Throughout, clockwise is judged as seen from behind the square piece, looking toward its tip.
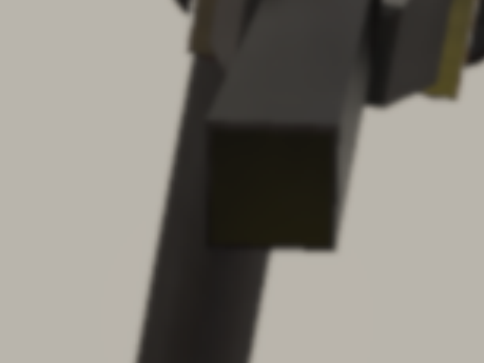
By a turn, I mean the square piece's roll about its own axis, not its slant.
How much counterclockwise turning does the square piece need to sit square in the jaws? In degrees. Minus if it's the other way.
8
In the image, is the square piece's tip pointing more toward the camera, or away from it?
toward
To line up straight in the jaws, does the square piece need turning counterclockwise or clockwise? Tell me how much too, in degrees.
8° counterclockwise
